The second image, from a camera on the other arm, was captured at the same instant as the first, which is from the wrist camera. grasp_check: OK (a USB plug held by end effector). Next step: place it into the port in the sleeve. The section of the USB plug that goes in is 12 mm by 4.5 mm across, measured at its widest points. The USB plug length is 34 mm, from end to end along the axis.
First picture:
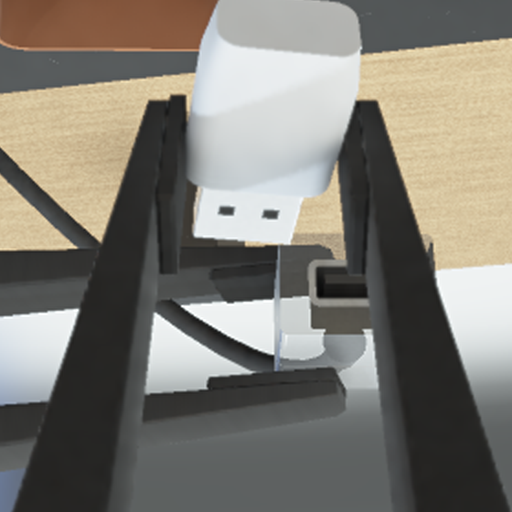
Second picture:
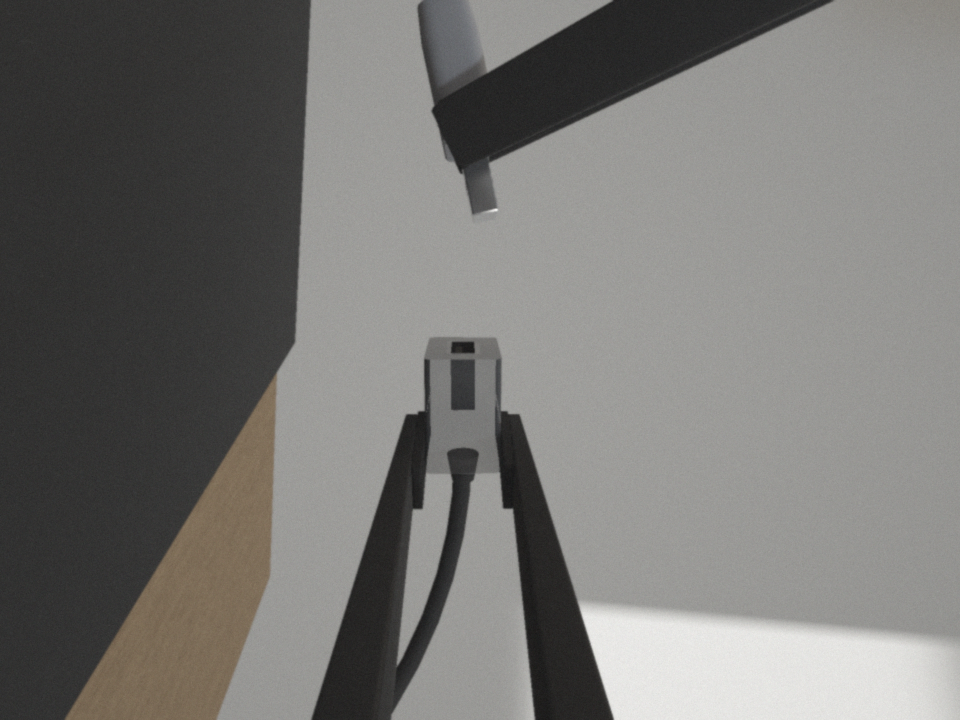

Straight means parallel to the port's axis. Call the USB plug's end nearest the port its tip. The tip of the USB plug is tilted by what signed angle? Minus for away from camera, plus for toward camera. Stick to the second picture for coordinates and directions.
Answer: +7°

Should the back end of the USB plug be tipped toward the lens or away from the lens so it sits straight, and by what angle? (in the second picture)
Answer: Toward the lens, 7°

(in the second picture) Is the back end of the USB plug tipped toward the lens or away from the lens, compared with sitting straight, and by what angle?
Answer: Away from the lens, 7°

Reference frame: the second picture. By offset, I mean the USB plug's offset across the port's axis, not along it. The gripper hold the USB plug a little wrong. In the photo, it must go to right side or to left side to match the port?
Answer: Left side

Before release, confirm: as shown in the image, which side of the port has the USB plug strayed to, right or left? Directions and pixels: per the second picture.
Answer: Right

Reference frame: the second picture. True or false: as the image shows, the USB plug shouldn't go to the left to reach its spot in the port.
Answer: False

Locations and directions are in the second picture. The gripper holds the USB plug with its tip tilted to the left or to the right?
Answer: The tip is tilted to the right.

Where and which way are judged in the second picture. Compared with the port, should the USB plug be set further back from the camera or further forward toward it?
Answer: Further back

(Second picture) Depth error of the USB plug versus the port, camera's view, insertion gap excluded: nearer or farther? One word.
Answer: nearer

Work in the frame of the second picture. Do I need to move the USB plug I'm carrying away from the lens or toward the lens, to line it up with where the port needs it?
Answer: I need to move it away from the lens.
